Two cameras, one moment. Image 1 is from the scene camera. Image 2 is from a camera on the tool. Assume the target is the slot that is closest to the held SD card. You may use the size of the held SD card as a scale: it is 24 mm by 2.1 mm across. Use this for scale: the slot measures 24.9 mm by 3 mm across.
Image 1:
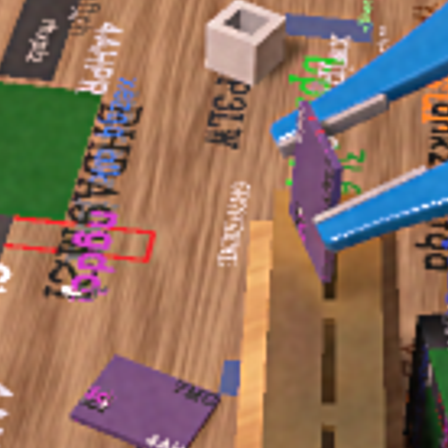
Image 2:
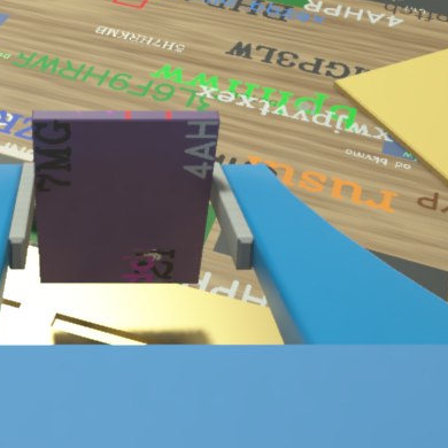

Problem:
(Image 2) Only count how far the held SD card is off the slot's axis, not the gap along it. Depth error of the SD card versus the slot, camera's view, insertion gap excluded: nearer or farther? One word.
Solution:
farther
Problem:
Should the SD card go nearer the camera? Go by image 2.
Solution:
Yes
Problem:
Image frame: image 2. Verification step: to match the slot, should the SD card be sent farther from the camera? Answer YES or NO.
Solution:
NO
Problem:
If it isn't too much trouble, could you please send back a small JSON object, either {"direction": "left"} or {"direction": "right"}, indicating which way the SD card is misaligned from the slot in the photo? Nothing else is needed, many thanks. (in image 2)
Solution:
{"direction": "left"}
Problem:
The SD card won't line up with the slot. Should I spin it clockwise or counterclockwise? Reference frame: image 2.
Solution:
Spin it 19° clockwise.
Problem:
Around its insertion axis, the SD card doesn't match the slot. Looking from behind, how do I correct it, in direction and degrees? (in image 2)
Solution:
Clockwise by 19°
